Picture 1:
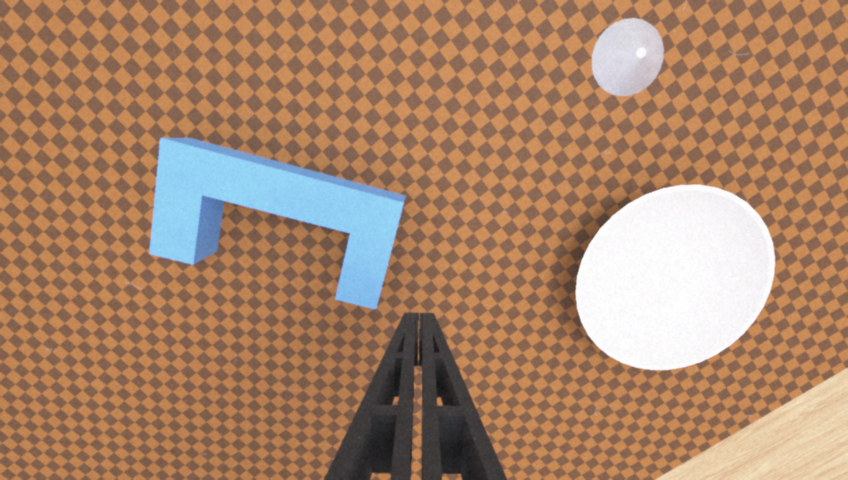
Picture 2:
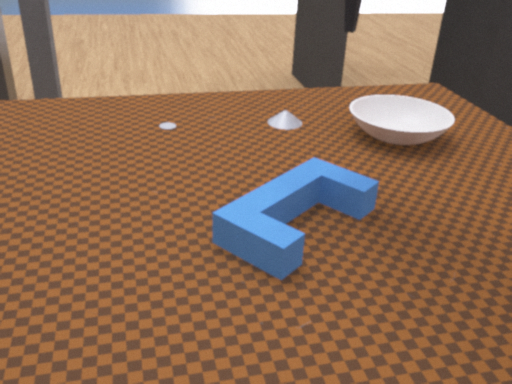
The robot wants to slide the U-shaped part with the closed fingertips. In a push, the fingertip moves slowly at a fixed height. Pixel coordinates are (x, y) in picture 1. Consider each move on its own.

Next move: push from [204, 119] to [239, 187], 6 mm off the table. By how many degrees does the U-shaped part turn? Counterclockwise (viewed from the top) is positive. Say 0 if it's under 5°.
16

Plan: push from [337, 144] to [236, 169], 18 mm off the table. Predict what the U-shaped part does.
It slides, and turns counterclockwise by about 10° (seen from above).

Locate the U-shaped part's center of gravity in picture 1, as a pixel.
[285, 210]
